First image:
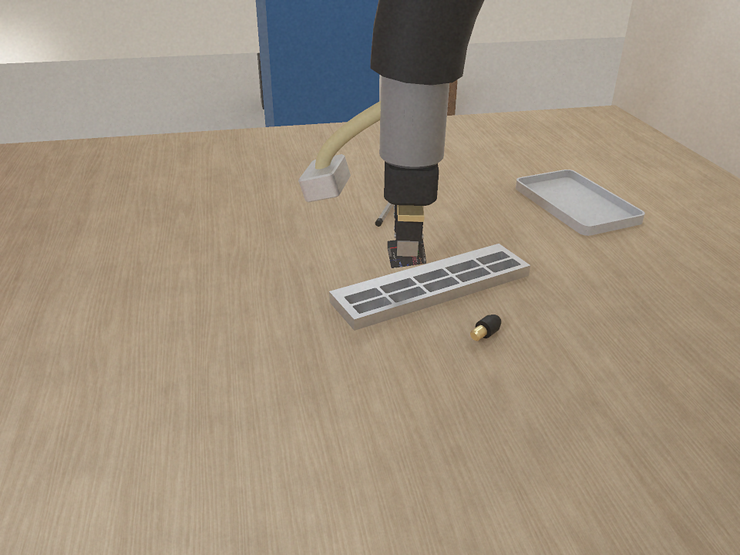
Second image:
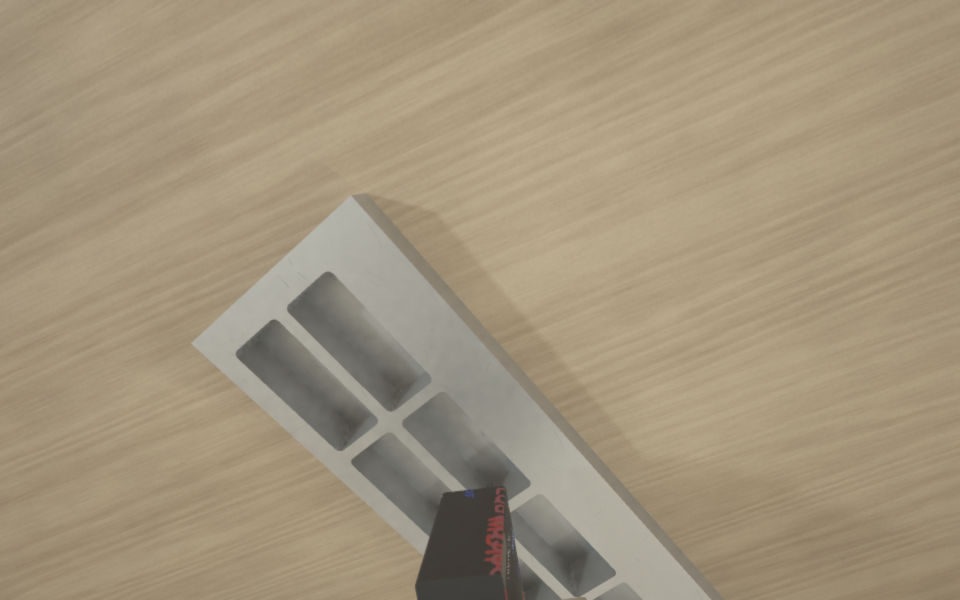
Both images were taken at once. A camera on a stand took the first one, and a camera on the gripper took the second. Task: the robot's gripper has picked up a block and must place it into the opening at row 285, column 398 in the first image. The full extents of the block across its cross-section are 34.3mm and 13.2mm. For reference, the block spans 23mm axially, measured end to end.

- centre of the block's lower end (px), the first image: (408, 262)
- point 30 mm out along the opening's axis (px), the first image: (399, 259)
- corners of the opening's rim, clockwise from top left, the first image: (378, 286), (409, 277), (417, 284), (386, 293)
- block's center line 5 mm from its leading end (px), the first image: (407, 258)
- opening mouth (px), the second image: (467, 454)
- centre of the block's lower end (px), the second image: (486, 568)
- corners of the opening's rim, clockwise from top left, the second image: (399, 422), (443, 389), (533, 484), (490, 513)
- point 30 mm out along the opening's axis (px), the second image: (462, 555)
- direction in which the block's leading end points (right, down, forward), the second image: [0.08, -0.11, 0.99]
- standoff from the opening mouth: 25.1 mm
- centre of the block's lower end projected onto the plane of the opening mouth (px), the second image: (486, 482)
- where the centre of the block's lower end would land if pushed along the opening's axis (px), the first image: (407, 284)
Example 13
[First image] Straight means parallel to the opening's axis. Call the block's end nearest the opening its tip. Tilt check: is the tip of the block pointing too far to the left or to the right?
right
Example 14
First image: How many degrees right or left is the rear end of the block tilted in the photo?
10° left.
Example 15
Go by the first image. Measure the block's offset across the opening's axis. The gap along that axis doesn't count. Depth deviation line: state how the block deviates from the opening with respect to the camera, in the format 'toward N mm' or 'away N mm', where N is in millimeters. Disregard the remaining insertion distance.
away 3.5 mm
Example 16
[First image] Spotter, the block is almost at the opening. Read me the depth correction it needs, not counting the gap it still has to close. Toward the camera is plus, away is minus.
+3.5 mm
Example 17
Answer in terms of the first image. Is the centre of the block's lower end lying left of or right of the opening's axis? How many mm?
right, 9.2 mm
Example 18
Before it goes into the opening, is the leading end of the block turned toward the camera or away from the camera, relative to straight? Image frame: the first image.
away
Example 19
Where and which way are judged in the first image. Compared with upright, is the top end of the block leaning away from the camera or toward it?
toward
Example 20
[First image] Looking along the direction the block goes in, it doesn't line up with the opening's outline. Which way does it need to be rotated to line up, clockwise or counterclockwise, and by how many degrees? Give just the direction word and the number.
counterclockwise 30
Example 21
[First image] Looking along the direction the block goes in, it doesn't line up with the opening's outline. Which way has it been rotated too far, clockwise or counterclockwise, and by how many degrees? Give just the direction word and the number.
clockwise 30
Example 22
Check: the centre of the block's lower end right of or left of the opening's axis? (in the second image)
right
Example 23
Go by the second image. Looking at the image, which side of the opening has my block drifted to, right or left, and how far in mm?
Right, 4.9 mm
